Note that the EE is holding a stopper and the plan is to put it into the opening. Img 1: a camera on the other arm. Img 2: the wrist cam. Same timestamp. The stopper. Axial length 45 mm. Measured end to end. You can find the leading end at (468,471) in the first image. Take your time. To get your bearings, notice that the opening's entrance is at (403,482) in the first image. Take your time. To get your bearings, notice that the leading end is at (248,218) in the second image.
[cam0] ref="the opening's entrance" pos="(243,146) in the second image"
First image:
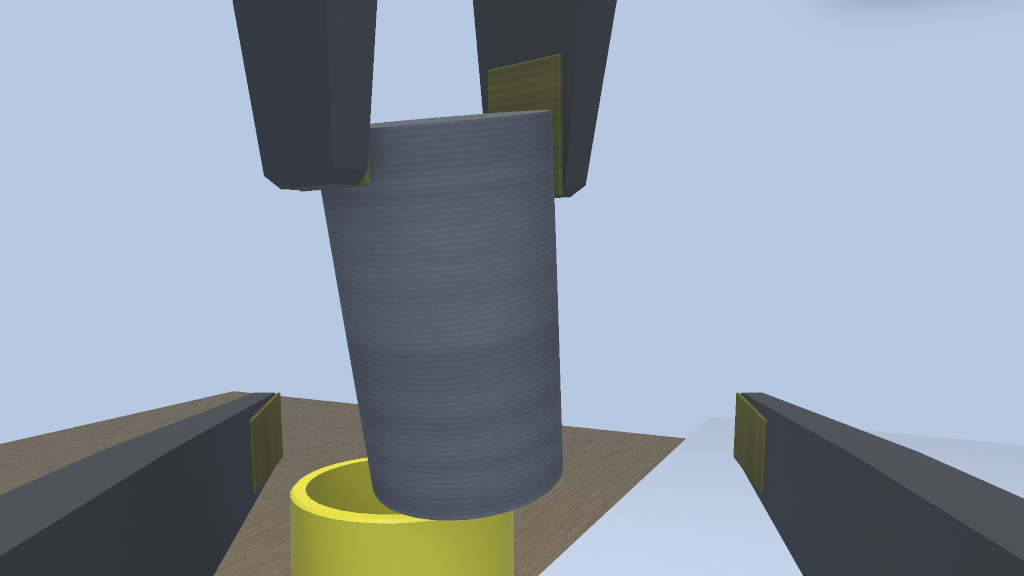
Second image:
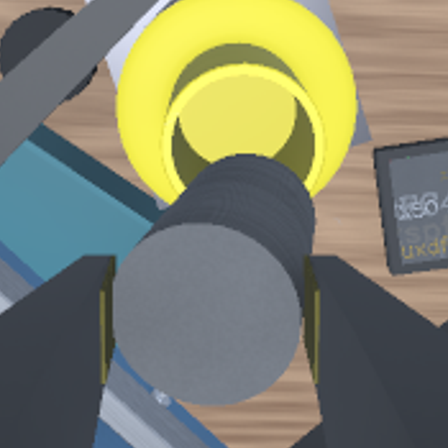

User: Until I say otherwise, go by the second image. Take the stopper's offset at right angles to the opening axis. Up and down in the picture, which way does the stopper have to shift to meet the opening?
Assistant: Up

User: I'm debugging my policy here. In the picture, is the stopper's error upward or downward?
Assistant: Downward

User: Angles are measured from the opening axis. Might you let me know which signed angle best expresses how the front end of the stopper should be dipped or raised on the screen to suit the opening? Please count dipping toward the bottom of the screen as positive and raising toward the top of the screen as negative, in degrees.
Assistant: +4.0°

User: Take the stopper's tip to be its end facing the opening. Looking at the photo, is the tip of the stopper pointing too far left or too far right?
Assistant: It's pointing too far right.

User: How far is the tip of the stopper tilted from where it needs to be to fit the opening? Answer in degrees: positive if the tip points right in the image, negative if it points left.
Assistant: +10.3°

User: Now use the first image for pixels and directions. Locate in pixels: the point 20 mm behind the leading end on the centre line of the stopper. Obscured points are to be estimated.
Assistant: (453,325)

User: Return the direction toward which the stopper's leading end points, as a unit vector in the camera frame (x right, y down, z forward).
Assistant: [0.08, 0.97, 0.23]

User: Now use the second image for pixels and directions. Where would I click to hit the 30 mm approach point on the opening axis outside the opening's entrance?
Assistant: (249,180)

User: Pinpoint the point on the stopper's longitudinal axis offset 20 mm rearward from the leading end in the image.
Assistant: (231,255)

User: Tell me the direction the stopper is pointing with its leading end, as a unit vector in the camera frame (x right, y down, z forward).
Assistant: [0.18, -0.22, 0.96]

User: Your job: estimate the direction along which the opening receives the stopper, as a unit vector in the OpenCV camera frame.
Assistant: [0.00, -0.16, 0.99]

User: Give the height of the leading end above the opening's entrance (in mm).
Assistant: 4.0

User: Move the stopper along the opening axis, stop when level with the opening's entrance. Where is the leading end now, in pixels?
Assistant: (247,212)

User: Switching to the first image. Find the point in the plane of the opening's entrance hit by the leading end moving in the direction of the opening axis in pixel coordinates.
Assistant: (468,501)

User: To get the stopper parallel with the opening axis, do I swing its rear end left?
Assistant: no

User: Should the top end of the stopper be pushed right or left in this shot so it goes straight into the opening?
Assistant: Right.
